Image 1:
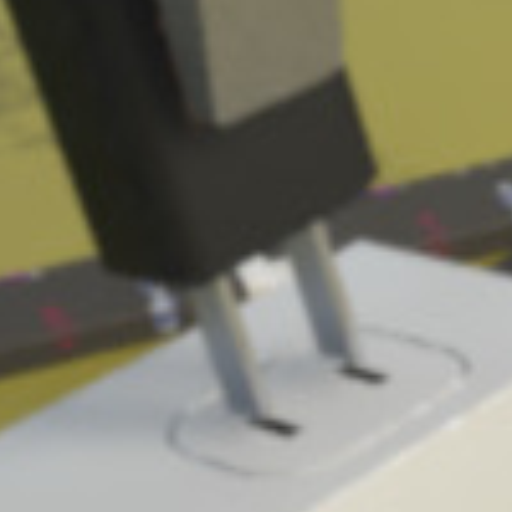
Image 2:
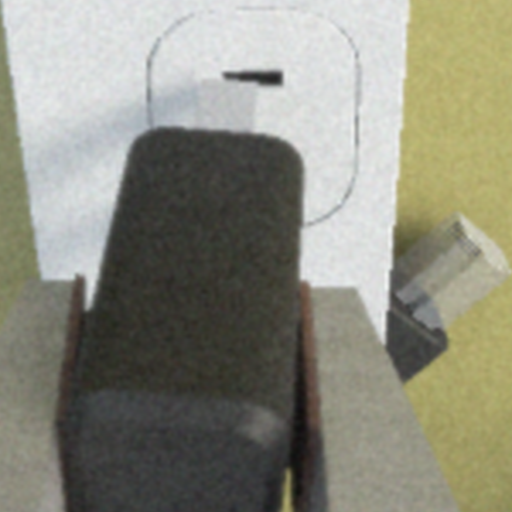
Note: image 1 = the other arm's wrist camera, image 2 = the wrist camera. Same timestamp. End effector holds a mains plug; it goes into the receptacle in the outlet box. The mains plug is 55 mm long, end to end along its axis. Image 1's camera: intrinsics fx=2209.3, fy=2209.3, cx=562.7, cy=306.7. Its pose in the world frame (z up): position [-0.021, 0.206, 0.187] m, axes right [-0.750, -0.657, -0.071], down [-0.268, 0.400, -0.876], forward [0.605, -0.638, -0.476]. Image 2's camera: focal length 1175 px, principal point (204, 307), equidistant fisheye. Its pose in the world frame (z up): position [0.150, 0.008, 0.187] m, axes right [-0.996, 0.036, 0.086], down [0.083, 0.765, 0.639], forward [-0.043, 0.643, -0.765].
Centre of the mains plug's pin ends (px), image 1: (299, 386)
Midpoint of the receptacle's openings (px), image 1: (318, 399)
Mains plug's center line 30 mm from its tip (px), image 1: (210, 126)
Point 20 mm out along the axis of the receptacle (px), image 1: (281, 225)
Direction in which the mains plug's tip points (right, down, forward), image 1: [0.25, 0.88, 0.40]
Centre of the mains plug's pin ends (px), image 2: (228, 129)
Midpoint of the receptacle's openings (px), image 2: (254, 126)
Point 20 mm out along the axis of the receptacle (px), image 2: (258, 227)
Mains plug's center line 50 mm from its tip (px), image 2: (180, 471)
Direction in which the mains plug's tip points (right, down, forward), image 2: [0.10, -0.69, 0.72]
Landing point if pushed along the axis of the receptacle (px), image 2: (228, 126)
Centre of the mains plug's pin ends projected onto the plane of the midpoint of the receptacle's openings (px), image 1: (300, 393)
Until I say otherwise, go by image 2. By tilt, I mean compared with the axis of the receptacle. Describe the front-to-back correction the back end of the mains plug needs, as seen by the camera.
Leaning toward the camera
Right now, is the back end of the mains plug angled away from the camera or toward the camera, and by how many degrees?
Away from the camera, 4 degrees
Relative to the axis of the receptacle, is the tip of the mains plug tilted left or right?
Right
